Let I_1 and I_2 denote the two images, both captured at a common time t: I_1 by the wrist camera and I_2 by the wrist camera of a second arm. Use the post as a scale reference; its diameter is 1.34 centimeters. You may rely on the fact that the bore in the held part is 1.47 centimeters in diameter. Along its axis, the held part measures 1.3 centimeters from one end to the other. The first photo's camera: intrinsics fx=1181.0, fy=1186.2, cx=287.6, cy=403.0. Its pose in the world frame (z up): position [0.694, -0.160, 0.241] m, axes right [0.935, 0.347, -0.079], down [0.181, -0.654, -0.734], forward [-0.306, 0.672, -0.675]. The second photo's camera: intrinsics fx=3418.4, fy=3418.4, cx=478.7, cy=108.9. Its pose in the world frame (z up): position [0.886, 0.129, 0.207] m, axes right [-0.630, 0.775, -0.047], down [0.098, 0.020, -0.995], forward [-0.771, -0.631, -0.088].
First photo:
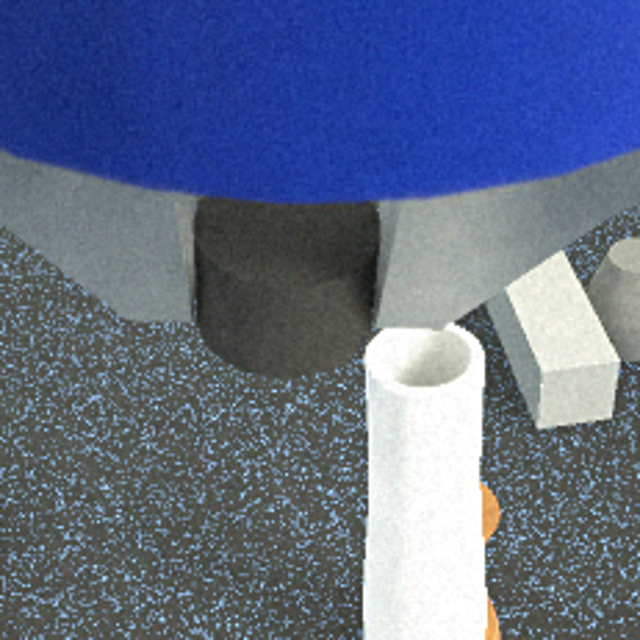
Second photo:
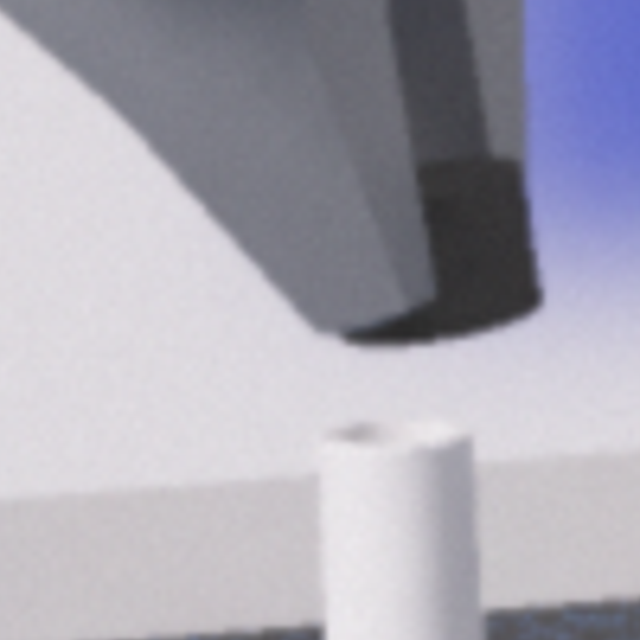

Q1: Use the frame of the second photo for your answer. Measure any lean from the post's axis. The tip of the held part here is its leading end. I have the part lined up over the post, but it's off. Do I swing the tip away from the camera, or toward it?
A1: Toward the camera.
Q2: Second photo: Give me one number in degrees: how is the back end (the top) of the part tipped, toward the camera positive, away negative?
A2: +4°
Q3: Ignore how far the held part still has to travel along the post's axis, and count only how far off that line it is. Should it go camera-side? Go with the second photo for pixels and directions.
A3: Yes.
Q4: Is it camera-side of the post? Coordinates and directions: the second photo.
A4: No.
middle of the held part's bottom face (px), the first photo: (284, 317)
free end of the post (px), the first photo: (423, 355)
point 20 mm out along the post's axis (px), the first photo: (423, 205)
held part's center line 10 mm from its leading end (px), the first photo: (286, 246)
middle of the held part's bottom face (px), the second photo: (440, 320)
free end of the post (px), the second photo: (394, 432)
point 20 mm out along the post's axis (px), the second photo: (383, 202)
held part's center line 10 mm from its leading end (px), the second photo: (422, 212)
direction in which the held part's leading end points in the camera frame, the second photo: [0.16, 0.97, 0.16]
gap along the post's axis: 0.0074 m
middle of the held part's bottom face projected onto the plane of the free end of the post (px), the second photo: (444, 401)
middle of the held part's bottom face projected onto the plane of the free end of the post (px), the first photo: (289, 368)
